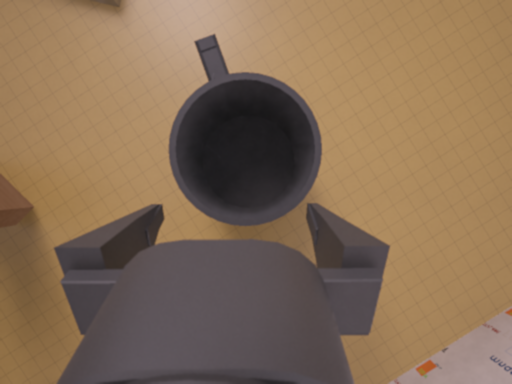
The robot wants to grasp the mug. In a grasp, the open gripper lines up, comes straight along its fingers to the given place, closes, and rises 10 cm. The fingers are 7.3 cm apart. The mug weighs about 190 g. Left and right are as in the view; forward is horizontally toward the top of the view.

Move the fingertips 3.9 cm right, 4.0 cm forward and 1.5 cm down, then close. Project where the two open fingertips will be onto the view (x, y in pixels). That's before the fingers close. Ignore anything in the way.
(241, 138) and (371, 137)

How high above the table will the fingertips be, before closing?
5.9 cm

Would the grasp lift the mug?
Yes.

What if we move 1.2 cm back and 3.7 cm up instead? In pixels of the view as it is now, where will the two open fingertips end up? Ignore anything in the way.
(134, 251) and (323, 249)

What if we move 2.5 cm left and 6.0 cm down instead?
(154, 204) and (256, 203)
